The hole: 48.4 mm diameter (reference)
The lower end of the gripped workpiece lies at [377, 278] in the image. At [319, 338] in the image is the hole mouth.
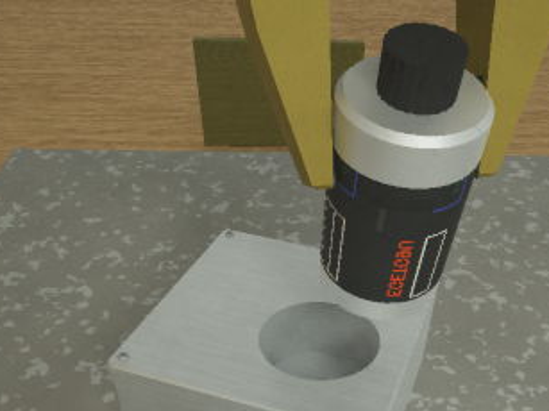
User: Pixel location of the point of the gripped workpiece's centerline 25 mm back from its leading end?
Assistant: [388, 224]

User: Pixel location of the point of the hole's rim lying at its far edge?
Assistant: [323, 302]

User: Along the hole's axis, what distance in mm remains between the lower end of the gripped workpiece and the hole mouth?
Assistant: 25 mm

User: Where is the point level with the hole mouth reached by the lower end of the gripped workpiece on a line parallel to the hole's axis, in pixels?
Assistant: [371, 330]

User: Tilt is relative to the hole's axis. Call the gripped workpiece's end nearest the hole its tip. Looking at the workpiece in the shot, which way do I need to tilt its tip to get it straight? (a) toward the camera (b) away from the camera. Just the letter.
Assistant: a

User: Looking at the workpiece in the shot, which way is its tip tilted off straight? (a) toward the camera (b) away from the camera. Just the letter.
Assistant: b

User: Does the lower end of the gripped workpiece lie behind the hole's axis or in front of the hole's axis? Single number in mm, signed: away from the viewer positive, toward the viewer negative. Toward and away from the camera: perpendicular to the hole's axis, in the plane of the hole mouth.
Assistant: 7

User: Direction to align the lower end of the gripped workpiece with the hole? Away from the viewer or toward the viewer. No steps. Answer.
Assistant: Toward

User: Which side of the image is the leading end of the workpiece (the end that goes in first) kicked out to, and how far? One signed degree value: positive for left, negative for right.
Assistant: 3°

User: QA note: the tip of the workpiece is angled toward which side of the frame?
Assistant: Left
